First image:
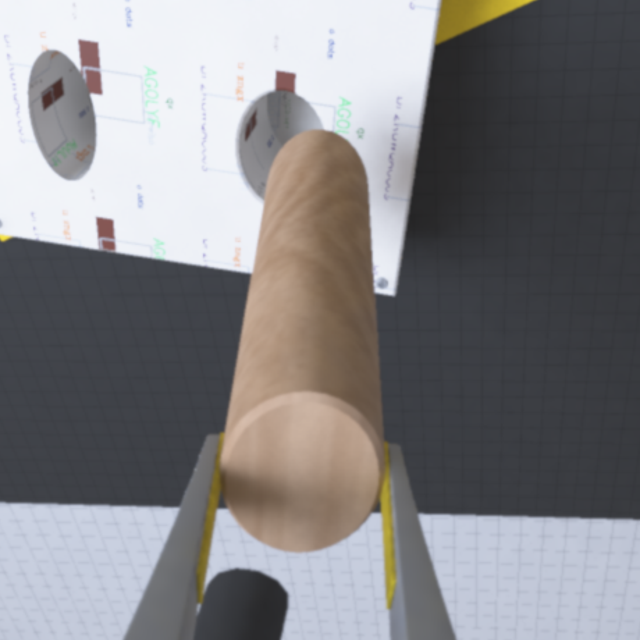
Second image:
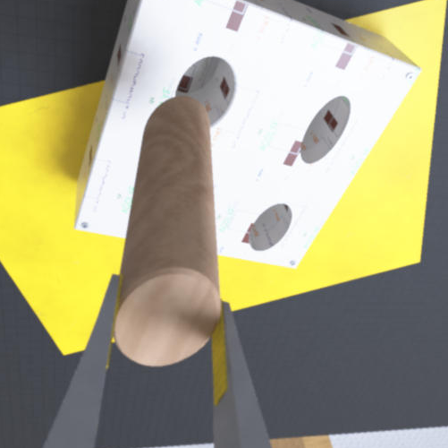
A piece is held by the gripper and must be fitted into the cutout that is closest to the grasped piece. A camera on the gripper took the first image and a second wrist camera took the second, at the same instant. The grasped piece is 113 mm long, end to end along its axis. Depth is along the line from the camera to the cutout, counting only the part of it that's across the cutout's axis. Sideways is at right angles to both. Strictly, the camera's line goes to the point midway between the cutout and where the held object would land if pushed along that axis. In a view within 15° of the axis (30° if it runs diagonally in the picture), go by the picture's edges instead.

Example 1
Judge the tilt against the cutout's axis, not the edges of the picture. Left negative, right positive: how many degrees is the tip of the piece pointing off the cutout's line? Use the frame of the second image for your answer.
7°
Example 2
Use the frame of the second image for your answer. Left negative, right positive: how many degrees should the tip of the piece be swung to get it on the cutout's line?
-7°
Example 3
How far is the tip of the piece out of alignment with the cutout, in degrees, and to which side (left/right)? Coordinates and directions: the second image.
7 degrees, right
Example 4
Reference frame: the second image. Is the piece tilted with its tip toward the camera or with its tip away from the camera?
It's tilted 5° with its tip away from the camera.
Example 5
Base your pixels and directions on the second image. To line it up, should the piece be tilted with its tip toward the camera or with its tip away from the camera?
Tilt it 5° with its tip toward the camera.
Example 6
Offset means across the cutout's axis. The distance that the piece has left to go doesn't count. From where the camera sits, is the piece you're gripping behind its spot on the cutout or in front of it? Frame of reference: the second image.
In front
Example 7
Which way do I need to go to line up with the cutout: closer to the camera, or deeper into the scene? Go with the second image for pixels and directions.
Deeper into the scene.
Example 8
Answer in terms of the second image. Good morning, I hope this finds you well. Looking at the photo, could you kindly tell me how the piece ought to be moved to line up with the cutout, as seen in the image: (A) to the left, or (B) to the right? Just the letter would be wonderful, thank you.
B
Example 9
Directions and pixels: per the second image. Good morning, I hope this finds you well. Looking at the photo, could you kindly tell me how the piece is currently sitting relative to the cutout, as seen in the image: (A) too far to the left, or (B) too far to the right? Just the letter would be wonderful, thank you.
A
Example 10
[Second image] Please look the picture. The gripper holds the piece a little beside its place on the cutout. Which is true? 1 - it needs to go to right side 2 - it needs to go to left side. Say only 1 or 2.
1
